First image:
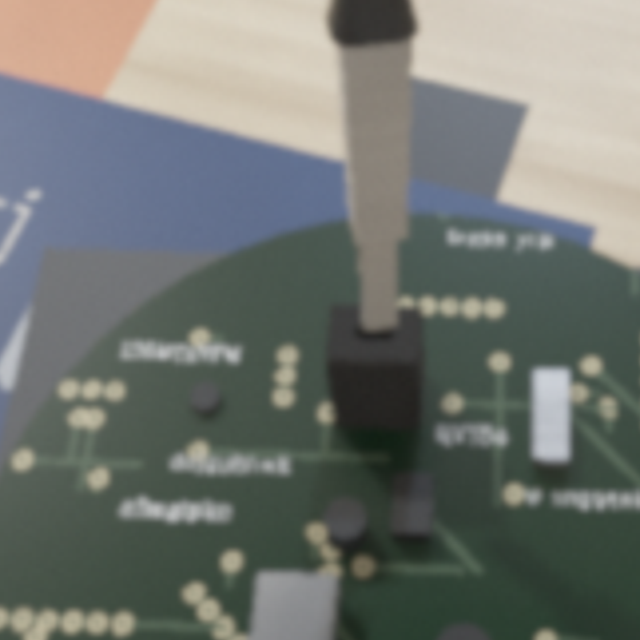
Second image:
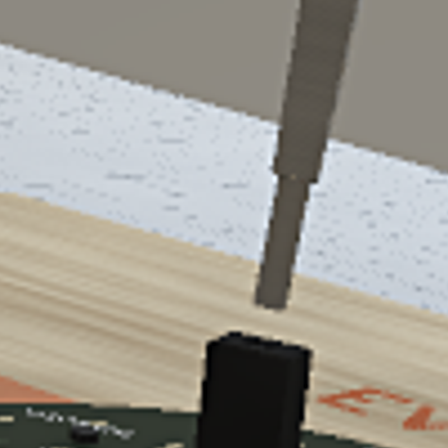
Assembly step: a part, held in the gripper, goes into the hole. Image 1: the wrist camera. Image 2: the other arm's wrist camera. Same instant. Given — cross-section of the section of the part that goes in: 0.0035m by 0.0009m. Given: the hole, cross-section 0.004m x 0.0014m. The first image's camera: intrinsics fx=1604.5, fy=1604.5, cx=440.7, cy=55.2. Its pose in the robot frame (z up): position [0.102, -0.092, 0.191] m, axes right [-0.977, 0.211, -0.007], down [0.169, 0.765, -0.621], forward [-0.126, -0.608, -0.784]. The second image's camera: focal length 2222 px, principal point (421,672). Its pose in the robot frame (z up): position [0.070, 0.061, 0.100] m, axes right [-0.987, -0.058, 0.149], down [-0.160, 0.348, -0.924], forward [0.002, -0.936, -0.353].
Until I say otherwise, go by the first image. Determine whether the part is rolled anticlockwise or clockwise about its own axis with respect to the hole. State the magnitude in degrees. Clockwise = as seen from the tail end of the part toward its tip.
Can't tell exactly from this view: probably between 9° anticlockwise and 39° anticlockwise. A closer look or another angle would help.
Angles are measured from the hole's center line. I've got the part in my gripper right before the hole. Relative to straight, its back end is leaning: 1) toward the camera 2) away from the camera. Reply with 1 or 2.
2
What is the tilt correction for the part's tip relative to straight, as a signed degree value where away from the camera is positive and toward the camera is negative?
+12°
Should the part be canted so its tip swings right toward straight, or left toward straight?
Right
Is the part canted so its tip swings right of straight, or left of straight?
Left
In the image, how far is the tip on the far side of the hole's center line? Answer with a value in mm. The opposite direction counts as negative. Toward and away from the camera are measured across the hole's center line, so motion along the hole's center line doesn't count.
-1.5
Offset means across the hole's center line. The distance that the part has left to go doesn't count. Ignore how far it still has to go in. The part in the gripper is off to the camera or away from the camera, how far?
To the camera, 1.5 mm.
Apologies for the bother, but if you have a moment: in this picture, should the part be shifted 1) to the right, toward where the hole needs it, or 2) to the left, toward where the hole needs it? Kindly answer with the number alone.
2
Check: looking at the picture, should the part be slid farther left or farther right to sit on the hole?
Farther left
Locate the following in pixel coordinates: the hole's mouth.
(374,332)
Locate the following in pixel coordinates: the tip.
(380,325)
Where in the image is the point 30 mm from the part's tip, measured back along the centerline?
(374,94)
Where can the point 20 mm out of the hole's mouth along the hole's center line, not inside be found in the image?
(365,225)
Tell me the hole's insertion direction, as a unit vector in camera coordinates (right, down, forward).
[0.01, 0.62, 0.78]
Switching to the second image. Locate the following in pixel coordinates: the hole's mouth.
(260,343)
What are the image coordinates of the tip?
(268,309)
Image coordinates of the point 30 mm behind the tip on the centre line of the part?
(327,18)
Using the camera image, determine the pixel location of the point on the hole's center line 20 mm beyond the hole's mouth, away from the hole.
(284,153)
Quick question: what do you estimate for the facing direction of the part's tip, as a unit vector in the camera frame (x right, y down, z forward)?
[-0.21, 0.96, 0.16]
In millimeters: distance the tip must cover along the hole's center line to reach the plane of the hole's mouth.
4.1 mm
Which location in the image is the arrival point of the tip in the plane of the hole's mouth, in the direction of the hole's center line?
(263,347)
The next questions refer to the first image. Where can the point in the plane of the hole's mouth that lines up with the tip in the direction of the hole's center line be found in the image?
(382,345)
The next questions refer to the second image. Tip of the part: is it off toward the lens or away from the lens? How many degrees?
Toward the lens, 11°
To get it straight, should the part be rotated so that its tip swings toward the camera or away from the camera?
Away from the camera
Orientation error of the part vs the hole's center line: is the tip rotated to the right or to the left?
left
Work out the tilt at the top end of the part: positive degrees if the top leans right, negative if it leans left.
+4°
